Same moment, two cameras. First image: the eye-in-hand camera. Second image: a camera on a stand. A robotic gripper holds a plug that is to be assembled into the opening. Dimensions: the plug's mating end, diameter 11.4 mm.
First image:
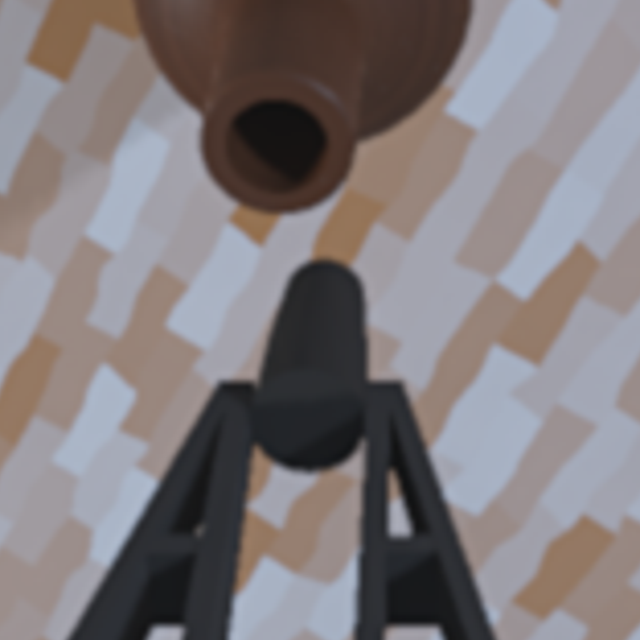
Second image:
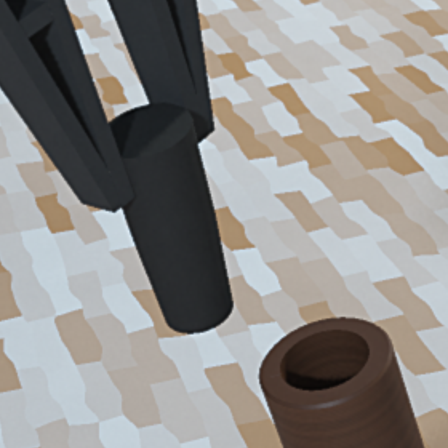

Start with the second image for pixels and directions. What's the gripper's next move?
Tilt the plug's back end 4° left and 4° farther from the camera, pivoting on its leading end. Shift the plug 13.5 mm right and 9.0 mm closer to the camera. Then push it straight in.
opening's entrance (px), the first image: (277, 146)
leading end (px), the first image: (324, 296)
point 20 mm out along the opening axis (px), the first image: (263, 229)
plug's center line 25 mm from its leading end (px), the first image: (310, 399)
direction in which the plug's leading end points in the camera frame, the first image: [0.02, -0.45, 0.89]
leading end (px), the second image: (198, 310)
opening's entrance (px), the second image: (324, 359)
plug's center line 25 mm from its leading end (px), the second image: (154, 161)
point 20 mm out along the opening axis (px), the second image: (283, 238)
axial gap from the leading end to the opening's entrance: 8.0 mm
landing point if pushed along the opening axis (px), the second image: (216, 355)
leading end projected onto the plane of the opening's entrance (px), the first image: (328, 262)
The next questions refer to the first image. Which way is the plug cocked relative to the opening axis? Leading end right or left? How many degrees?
right, 1°
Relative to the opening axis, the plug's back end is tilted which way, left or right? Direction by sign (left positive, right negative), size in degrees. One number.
1
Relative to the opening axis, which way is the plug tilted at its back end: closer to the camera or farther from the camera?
closer
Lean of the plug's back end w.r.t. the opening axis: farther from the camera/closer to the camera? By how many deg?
closer, 5°
